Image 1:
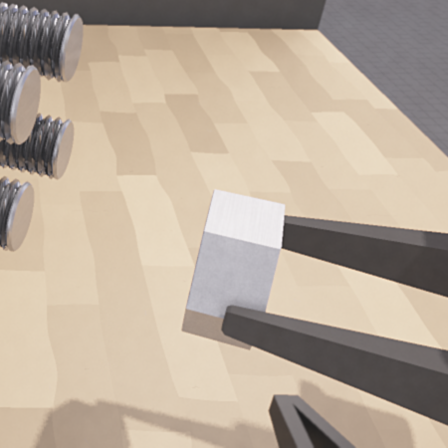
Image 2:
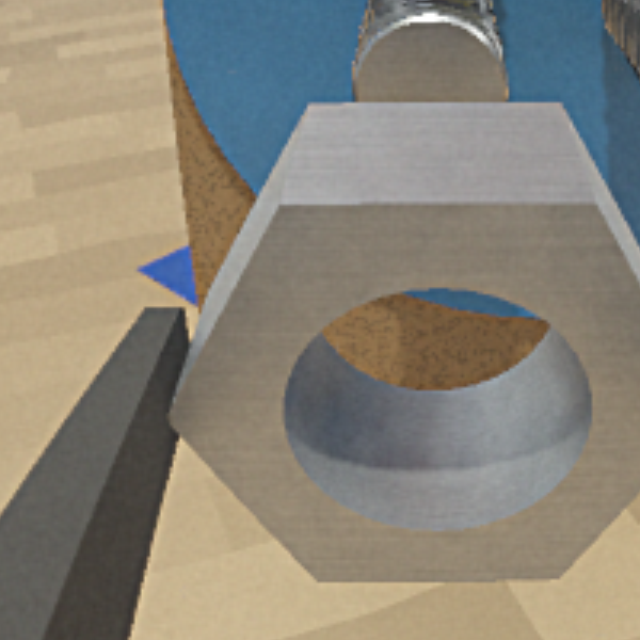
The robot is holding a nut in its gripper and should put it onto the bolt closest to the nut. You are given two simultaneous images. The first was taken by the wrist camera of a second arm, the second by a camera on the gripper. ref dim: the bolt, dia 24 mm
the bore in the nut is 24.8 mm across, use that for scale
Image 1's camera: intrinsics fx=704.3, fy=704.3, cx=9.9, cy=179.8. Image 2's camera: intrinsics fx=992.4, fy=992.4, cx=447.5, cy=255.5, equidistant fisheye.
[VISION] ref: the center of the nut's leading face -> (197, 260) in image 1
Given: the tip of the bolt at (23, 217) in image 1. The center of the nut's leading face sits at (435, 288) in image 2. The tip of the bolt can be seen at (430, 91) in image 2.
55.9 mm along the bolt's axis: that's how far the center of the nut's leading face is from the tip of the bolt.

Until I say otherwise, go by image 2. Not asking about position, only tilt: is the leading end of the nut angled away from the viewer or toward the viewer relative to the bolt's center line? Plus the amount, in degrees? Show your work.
If it were straight, the nut would be seen about 31° from end-on
It's seen about 31° from end-on
Its tail end leans 31 - 31 = 0°
So: 0 degrees
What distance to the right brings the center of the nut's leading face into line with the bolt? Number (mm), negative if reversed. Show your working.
Leading end at (435, 288), bolt at (430, 91)
Gap along the axis ≈ 55.9 mm
Pushed straight on, it lands at (431, 91)
Its miss has a component of 1.4 px to the right
Scale that way ≈ 6.79 px/mm
Offset = 1.4 / 6.79 = 0.2 mm
So: -0.2
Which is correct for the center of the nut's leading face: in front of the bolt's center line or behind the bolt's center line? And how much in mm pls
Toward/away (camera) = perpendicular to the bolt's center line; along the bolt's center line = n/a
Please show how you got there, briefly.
Image 2: leading end at (435, 288), bolt at (430, 91)
Image 1: leading end at (197, 260), bolt at (23, 217)
Let g be the gap along the axis, d the offset away from image 2's camera, and s the offset to the right in image 2
s ≈ 0.2 mm
In image 2 it looks 19.0 mm out along the axis: 0.34 g + 0.94 d = 19.0
In image 1 it looks 54.2 mm out along the axis: 0.97 g + 0.16 d + 0.2 s = 54.2
Solving: g = 55.8 mm, d = 0.0 mm
So: 0.0 mm
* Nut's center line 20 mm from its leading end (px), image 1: (265, 277)
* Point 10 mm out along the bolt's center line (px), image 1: (52, 225)
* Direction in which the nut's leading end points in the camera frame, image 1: [-0.93, -0.22, 0.28]
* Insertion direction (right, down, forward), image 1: [-0.93, -0.22, 0.28]
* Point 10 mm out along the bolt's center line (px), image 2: (430, 115)
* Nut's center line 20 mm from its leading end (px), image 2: (438, 418)
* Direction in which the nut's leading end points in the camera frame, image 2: [-0.02, -0.49, 0.87]
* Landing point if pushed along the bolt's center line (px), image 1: (23, 217)
